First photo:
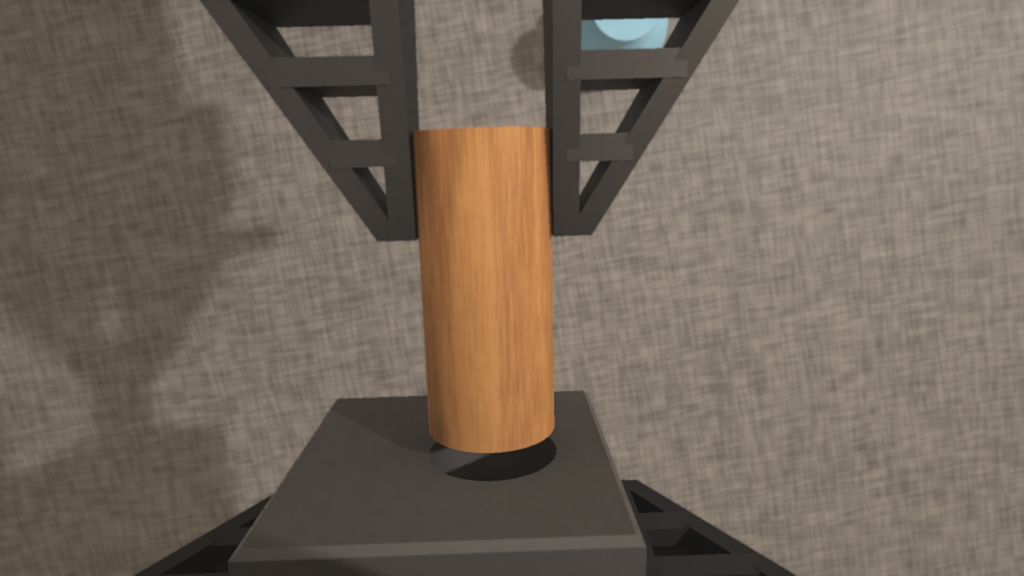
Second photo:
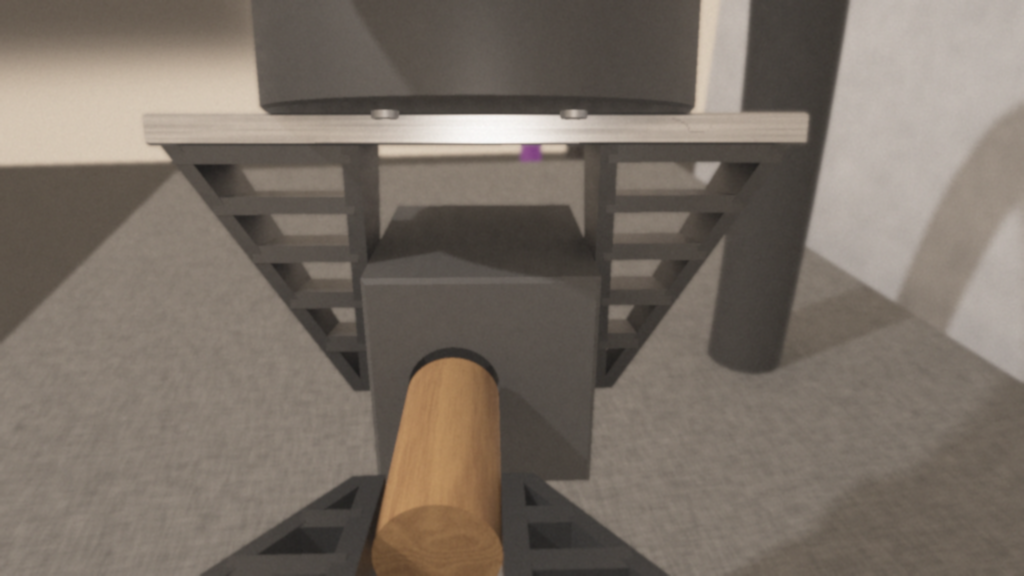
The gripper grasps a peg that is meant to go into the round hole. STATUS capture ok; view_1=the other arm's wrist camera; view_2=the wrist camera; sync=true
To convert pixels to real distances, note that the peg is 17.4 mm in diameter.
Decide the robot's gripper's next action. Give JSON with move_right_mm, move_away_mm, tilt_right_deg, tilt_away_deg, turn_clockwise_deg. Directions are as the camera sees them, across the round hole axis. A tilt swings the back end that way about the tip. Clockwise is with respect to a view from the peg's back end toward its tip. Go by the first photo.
{"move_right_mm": 0.0, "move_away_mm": -0.2, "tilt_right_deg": 0, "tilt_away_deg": 0, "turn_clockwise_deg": 0}
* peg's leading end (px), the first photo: (491,425)
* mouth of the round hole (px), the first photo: (492,450)
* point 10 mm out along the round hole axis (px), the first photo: (490,382)
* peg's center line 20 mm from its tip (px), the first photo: (487,284)
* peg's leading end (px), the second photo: (453,398)
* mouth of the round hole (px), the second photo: (454,388)
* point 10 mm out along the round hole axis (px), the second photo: (451,416)
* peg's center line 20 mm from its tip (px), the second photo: (446,464)
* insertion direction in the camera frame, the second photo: [-0.03, -0.37, 0.93]
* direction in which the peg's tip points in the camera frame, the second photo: [-0.03, -0.37, 0.93]
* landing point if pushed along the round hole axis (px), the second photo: (454,388)
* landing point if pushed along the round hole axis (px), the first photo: (492,449)
